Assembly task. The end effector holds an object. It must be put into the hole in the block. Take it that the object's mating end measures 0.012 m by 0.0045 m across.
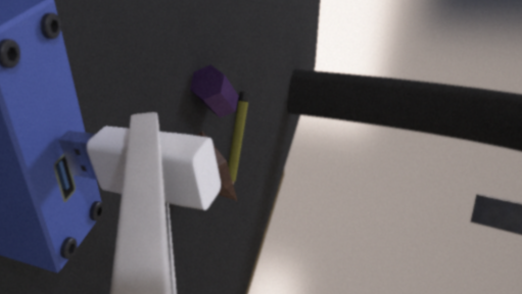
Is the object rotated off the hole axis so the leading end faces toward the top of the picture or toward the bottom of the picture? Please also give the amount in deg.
down, 1 degree
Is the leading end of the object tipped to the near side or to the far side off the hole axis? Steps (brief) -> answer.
If it were straight, the object would be seen about 57° from end-on
It's seen about 46° from end-on
Its rear end leans 57 - 46 = 11° to the near side, so its leading end points to the far side
Final answer: far side
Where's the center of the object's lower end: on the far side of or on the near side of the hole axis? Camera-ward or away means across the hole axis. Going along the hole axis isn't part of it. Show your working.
Leading end at (70, 153), hole at (65, 177)
Gap along the axis ≈ 2.5 mm
Pushed straight in, it lands at (62, 151)
Its miss has a component of 8.0 px to the near side
Scale that way ≈ 2.04 px/mm
Offset = 8.0 / 2.04 = 3.9 mm
Final answer: near side
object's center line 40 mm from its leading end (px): (199, 173)
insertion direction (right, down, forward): [-0.91, -0.15, 0.39]
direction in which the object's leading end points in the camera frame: [-0.83, -0.10, 0.55]
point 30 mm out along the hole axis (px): (162, 198)
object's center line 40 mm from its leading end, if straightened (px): (210, 179)
